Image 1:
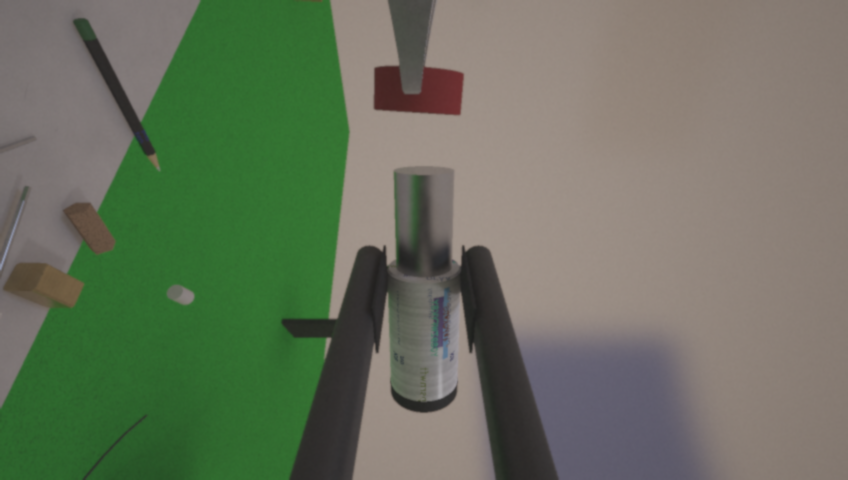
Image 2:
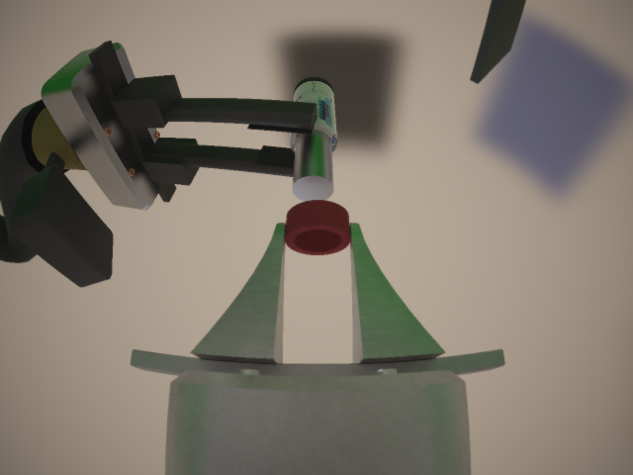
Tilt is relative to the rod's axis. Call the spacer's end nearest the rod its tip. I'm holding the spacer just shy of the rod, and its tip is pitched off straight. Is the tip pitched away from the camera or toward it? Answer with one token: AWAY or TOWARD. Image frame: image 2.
TOWARD
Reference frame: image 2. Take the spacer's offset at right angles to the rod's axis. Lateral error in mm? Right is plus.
2 mm
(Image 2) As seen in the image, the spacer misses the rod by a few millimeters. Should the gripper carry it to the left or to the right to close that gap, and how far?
To the left, 2 mm
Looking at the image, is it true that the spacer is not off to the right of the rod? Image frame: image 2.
No
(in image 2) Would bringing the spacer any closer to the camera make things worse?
Yes
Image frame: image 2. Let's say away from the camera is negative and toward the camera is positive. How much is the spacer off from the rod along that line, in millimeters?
+2 mm
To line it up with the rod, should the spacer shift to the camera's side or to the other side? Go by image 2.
the other side
